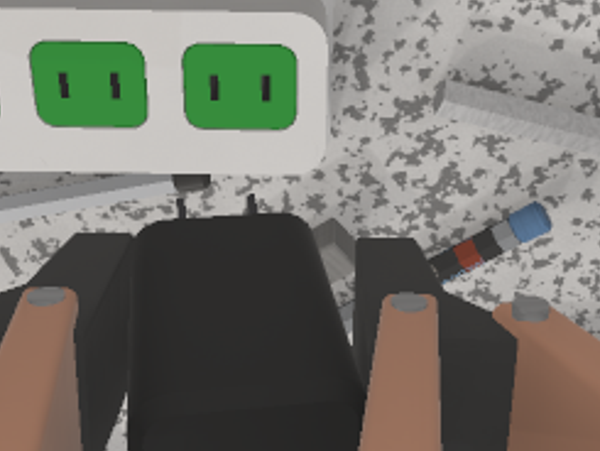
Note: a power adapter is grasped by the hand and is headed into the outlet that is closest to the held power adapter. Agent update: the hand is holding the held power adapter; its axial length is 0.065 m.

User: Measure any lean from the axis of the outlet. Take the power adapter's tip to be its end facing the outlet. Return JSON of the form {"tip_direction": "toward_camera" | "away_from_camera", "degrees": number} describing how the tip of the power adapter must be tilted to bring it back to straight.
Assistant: {"tip_direction": "toward_camera", "degrees": 2}
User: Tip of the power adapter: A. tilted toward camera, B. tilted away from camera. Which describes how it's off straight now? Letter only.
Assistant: B
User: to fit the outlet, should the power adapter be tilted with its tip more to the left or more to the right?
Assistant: right
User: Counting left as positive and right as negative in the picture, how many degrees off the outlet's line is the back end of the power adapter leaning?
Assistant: -9°
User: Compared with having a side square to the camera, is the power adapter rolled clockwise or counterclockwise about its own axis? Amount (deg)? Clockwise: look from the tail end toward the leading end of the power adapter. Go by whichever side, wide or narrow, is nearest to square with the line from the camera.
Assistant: Clockwise, 6 deg
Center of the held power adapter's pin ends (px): [216, 210]
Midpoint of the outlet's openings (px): [240, 88]
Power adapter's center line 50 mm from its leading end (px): [241, 383]
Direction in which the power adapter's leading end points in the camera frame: [-0.16, -0.45, 0.88]
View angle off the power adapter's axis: 28 deg
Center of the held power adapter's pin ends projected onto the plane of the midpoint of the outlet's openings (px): [240, 88]
